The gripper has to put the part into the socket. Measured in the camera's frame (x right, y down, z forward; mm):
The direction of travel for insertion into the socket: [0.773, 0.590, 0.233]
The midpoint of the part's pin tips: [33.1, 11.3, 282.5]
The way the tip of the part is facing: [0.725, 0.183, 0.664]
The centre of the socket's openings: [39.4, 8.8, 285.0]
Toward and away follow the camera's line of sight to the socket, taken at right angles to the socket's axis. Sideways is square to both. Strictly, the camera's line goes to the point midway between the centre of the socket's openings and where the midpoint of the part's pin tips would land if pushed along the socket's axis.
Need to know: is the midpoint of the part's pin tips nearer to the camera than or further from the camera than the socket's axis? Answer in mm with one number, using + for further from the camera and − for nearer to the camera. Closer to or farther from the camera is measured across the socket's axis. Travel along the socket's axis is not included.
-2

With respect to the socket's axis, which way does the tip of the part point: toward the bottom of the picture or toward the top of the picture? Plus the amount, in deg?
up, 16°

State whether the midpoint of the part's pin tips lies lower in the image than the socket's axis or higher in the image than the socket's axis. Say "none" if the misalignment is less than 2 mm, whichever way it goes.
lower

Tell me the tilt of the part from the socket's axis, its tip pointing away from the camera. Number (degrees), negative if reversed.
31
